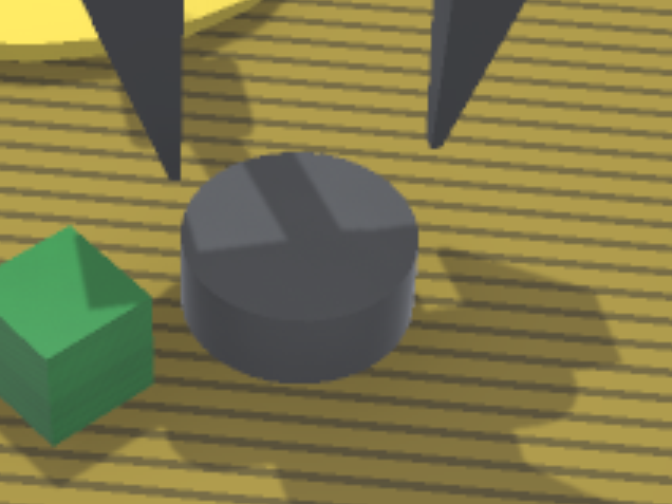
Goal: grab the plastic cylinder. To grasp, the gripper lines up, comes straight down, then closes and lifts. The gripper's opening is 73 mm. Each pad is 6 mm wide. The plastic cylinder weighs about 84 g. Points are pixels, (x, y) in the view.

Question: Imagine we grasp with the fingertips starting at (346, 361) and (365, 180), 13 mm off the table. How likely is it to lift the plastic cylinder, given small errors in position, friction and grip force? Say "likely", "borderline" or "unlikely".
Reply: likely
